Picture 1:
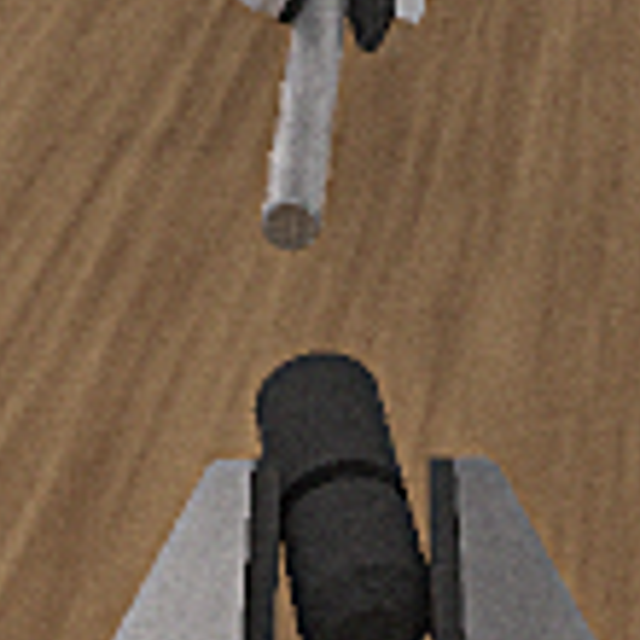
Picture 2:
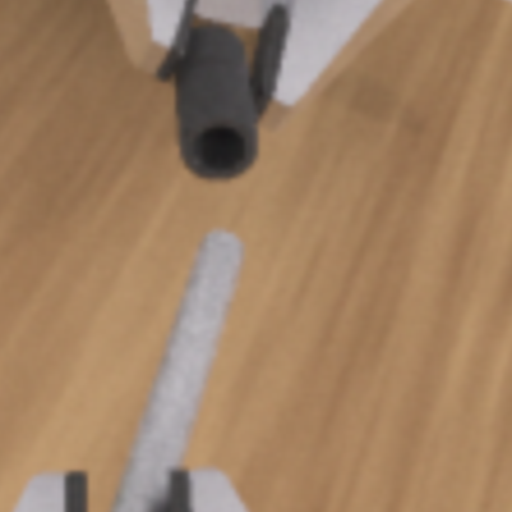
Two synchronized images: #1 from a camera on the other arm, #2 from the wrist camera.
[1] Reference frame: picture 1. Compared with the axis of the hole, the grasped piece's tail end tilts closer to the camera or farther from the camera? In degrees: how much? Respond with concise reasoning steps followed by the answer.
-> Leading end at x=290, y=226
30 mm back along its center line: x=313, y=67
If it were straight, that would be at x=243, y=36
The difference has a component of 42.6 px farther from the camera
At about 9.37 px/mm, that's 42.6 / 9.37 = 4.5 mm
Its tail end leans asin(4.5 / 30) = 9° that way, so its leading end points closer to the camera
Final answer: Farther, 9°
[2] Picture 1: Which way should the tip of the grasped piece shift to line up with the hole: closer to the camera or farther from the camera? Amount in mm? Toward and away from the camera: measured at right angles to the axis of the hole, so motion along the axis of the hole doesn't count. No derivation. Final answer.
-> 0.0 mm
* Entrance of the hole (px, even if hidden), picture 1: x=316, y=399
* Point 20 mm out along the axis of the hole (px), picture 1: x=278, y=238
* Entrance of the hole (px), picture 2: x=219, y=149
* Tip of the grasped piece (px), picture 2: x=222, y=249
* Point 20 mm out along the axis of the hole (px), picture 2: x=230, y=248
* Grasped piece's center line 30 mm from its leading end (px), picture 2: x=163, y=436
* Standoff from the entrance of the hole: 21.2 mm
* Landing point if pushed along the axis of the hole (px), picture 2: x=211, y=144
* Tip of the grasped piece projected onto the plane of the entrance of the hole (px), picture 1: x=331, y=395
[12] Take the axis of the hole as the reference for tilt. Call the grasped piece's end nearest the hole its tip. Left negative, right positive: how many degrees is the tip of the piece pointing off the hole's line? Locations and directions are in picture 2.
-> 14°
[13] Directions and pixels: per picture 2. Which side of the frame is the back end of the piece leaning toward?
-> Left
